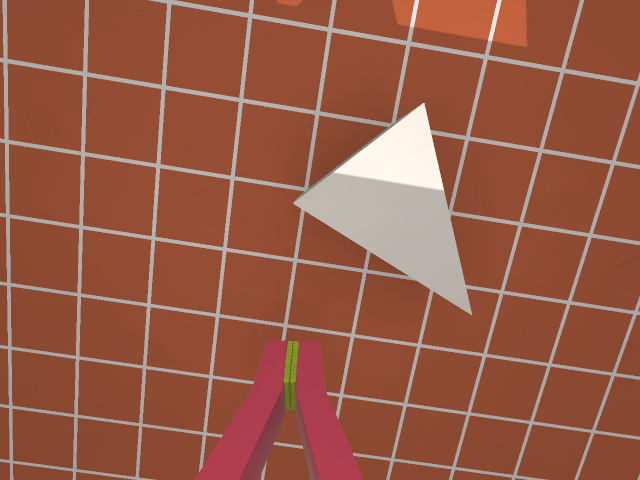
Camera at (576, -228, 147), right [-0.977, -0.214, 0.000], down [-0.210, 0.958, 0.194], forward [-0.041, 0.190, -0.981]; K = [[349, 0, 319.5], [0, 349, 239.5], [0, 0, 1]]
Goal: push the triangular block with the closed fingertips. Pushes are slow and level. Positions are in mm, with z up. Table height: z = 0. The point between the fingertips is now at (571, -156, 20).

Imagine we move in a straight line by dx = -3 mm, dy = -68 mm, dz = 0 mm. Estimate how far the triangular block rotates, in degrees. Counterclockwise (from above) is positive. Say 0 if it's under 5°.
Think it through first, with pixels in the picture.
The push goes from (293, 354) to (338, 186).
In the picture, it goes mostly up.
The center of mass is at (387, 205).
The push's line passes left of the center of mass.
Pushing up, left of the center of mass, turns it clockwise.
Answer: -37
